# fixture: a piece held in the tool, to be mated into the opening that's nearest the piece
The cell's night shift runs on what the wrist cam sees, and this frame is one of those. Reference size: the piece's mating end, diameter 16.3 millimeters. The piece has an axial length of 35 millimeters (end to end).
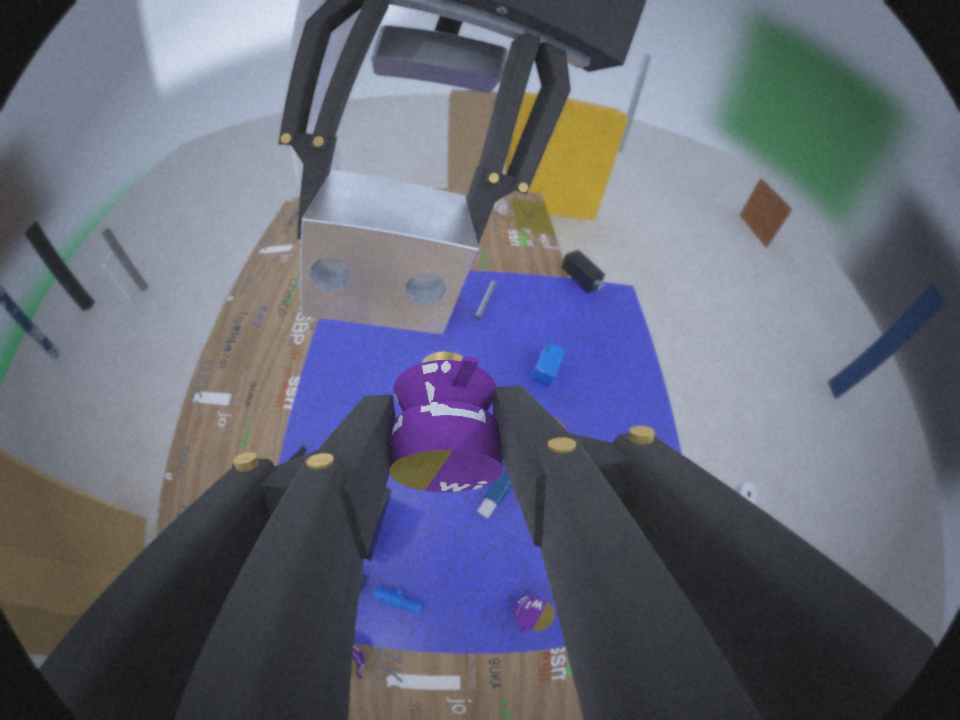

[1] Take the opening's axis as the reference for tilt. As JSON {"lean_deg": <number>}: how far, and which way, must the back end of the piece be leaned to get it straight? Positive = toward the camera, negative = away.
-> {"lean_deg": -3}
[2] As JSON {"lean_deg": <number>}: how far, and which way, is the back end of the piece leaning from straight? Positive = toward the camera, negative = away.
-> {"lean_deg": 3}
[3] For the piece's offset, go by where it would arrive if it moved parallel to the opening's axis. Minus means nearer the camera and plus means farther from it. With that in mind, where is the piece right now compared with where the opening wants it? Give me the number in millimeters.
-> -7 mm
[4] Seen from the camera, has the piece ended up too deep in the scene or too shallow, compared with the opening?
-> Too shallow
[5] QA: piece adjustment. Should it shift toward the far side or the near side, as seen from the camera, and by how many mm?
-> Far side, 7 mm
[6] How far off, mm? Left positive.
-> -5 mm
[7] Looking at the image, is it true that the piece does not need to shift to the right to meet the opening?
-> Yes
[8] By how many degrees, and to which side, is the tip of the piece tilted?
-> 4° to the right
